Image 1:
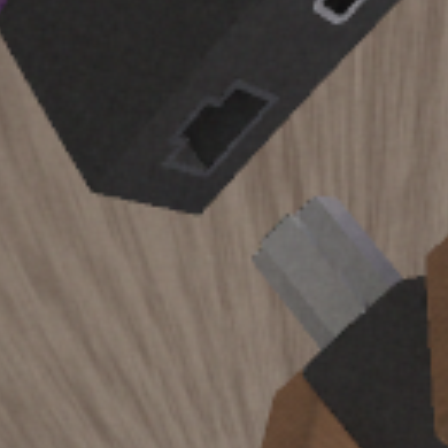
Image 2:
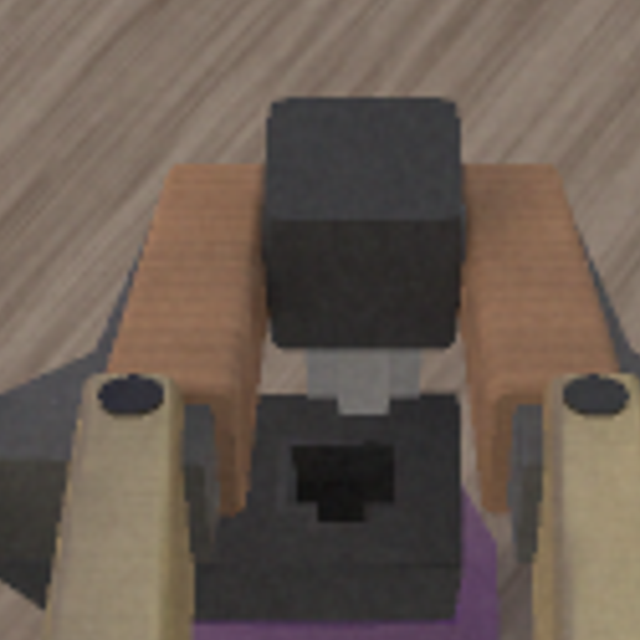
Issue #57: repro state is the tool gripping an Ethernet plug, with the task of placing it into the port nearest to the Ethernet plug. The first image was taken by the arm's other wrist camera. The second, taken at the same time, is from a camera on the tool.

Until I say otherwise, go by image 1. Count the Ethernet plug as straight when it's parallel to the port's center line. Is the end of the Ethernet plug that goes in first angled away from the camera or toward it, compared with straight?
toward
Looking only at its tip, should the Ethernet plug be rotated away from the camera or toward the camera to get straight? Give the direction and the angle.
Away from the camera, 9.4°
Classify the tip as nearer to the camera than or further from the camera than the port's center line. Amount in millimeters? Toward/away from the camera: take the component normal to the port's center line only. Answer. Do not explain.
8.5 mm further
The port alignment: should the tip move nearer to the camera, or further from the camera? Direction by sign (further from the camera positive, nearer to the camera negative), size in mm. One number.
-8.5
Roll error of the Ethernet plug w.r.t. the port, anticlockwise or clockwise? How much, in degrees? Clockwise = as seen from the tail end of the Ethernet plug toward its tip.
0.0°
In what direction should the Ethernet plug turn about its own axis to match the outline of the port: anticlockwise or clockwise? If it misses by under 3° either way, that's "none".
none
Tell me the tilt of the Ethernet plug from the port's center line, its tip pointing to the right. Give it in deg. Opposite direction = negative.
-1.6
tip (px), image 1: (293,227)
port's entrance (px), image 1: (220,130)
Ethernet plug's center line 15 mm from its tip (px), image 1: (368,320)
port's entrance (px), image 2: (340,474)
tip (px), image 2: (363,369)
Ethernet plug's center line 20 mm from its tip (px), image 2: (363,262)
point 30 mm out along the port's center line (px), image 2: (325,384)
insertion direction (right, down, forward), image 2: [0.03, 0.45, 0.89]
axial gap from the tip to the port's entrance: 12.3 mm
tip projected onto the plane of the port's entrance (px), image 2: (366,407)
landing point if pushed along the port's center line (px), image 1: (242,159)
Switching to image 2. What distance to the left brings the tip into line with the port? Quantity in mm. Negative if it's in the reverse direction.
3.9
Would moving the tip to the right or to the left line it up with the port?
left
